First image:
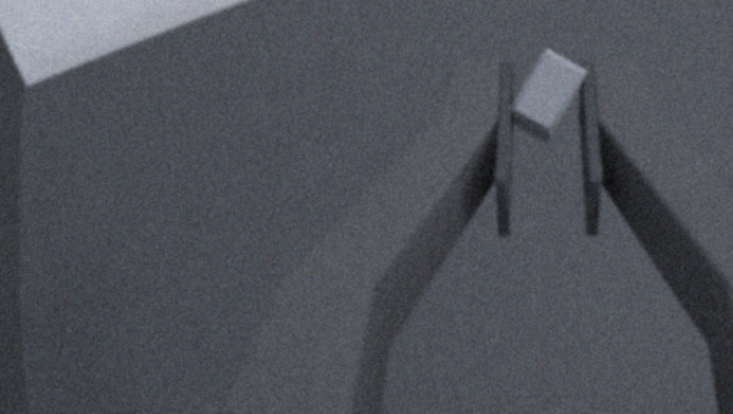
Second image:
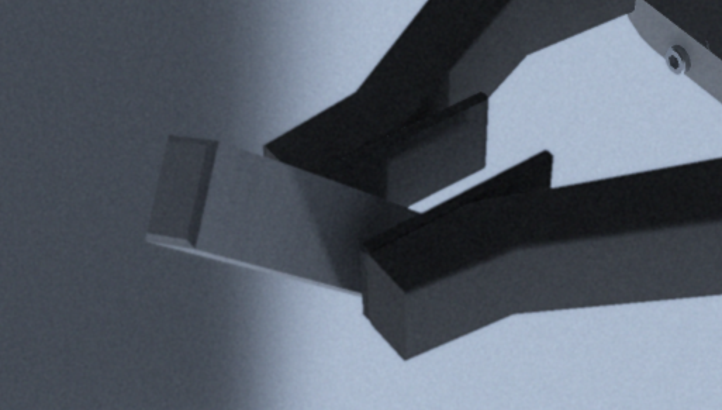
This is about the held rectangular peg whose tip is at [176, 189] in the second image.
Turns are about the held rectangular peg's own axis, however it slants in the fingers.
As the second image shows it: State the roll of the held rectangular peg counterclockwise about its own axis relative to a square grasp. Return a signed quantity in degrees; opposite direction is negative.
30
